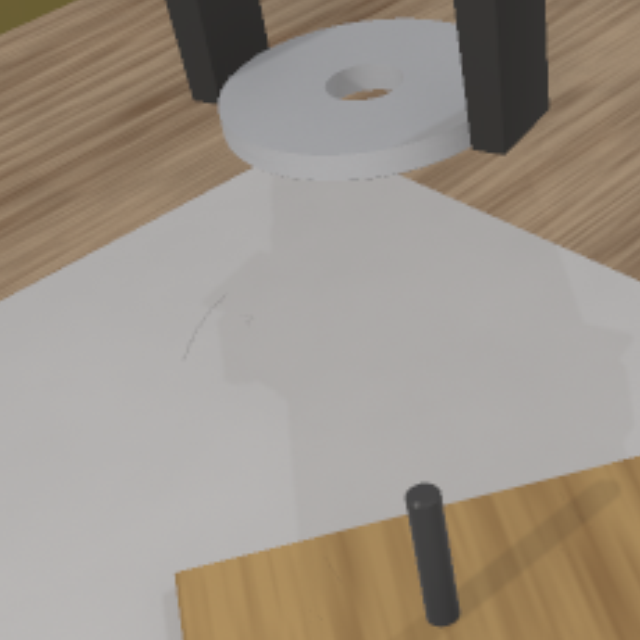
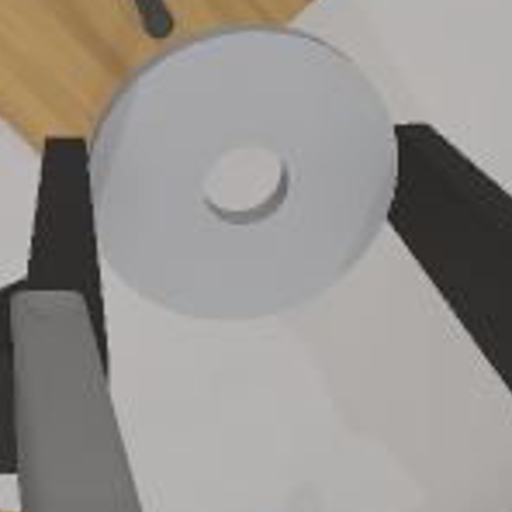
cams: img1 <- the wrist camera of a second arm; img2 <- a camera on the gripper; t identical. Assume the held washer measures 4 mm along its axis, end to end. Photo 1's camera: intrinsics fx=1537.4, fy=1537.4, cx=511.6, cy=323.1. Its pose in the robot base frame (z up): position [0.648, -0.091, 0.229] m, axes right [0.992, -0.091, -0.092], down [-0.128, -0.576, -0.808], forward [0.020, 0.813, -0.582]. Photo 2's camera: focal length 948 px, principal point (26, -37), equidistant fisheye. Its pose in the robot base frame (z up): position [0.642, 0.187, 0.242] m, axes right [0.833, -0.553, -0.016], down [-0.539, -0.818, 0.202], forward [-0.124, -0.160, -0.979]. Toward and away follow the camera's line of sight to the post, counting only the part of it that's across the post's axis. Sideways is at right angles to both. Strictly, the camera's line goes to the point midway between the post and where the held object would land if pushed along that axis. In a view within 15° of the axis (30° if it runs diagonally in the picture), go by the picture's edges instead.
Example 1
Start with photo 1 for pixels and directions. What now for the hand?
It's lined up and straight, so guide it straight on.
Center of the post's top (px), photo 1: (422, 492)
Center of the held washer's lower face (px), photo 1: (368, 107)
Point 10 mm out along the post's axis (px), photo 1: (415, 452)
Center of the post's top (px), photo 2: (159, 25)
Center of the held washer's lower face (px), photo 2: (240, 173)
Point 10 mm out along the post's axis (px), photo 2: (165, 37)
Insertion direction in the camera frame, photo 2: [0.02, -0.20, 0.98]
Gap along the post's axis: 81.1 mm
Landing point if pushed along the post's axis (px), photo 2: (169, 24)
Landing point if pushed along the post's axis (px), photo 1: (432, 495)

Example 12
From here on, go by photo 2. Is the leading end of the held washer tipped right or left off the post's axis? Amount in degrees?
Right, 0.3°
